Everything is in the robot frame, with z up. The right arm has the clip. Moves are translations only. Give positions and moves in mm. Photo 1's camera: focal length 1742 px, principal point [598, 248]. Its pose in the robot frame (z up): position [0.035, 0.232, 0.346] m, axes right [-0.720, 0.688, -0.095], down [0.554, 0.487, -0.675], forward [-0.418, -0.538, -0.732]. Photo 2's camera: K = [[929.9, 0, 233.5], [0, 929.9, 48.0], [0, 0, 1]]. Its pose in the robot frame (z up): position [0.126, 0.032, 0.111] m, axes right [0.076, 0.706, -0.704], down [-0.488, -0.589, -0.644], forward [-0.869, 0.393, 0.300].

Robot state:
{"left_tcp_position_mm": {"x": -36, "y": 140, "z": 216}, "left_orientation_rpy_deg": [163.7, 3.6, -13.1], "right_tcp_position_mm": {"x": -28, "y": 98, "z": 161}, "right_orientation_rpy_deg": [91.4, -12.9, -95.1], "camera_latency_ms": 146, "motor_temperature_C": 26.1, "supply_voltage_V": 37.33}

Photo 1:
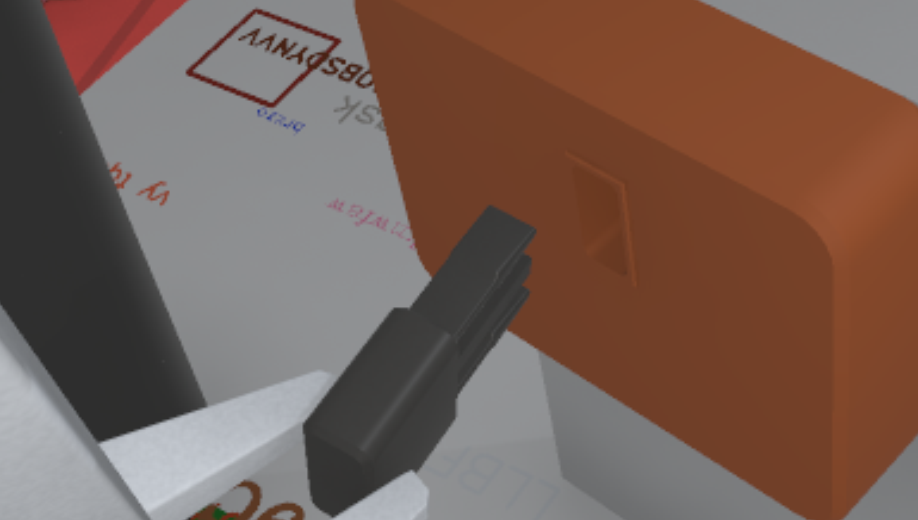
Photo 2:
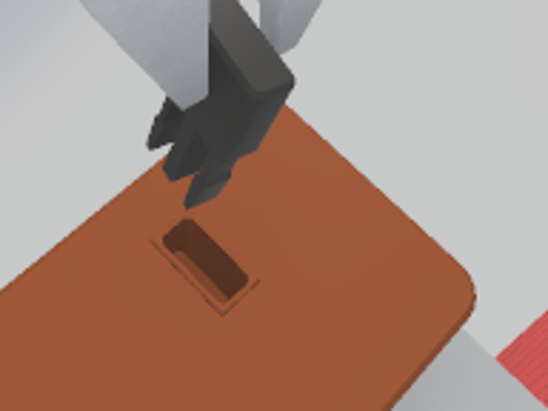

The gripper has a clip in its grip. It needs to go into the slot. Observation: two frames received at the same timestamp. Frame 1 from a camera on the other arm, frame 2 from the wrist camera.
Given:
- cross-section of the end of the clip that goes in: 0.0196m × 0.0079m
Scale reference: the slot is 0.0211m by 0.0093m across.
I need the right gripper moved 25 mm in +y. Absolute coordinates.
{"x": -28, "y": 123, "z": 161}
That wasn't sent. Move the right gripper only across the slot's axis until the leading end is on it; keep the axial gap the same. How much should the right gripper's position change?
{"x": 0, "y": -3, "z": -14}
